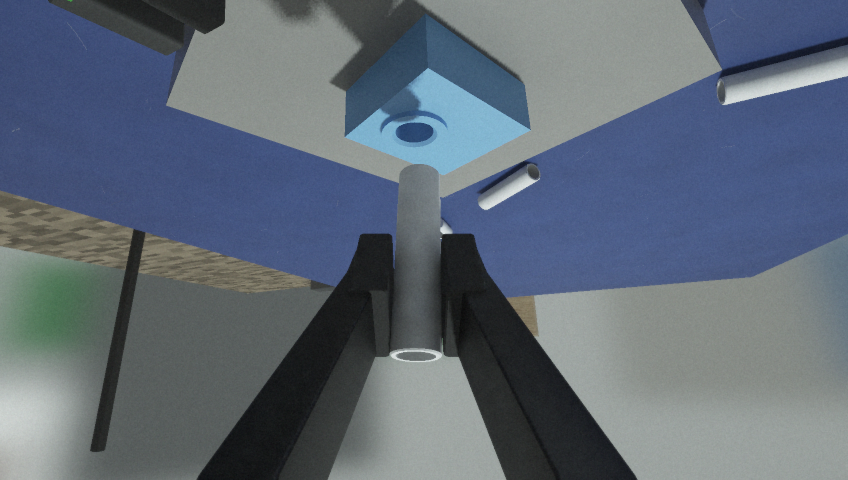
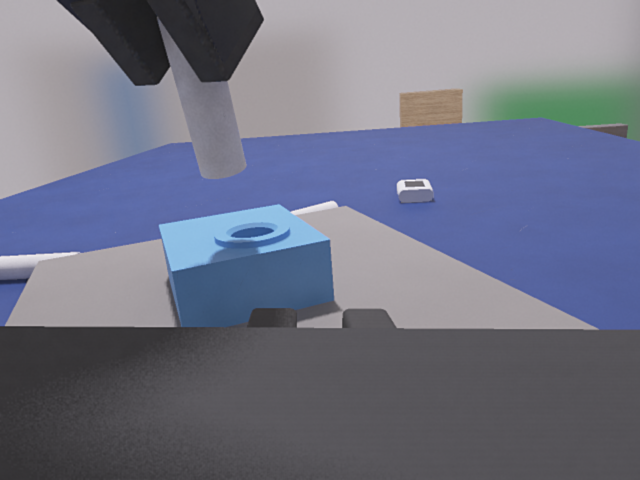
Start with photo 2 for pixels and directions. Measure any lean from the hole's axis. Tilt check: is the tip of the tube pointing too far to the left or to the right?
right
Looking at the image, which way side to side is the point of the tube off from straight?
Right
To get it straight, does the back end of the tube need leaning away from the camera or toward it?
Away from the camera
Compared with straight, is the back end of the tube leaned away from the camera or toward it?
Toward the camera
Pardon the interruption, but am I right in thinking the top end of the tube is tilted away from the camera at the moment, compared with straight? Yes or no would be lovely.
No
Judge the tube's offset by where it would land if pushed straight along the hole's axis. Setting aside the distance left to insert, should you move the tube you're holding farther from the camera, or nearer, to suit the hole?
Farther
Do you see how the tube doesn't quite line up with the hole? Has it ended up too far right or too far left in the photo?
It's ended up too far left.
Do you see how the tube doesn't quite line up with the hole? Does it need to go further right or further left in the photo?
It needs to go further right.
